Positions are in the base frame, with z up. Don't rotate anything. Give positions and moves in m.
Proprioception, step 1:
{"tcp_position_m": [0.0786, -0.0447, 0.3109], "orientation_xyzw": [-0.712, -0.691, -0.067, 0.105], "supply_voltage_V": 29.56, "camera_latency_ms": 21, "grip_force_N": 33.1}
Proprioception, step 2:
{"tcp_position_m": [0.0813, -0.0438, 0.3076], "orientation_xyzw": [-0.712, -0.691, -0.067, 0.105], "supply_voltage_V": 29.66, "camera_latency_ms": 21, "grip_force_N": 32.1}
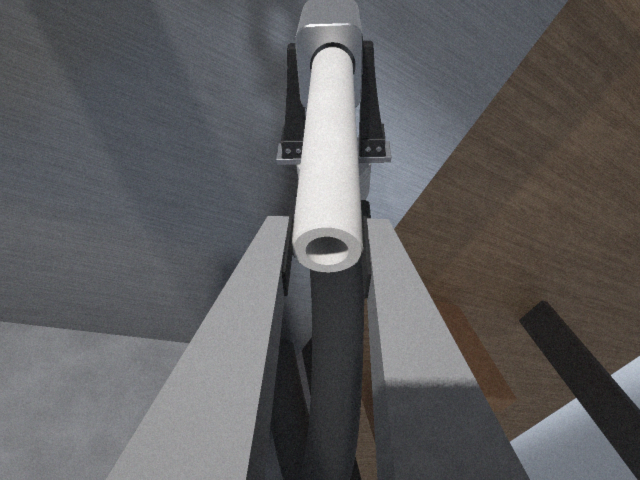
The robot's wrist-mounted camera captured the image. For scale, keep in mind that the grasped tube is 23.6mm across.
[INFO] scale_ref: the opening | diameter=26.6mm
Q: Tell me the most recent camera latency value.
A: 21 ms
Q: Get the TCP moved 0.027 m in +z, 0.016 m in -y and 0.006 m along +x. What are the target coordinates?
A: [0.0873, -0.0598, 0.3346]
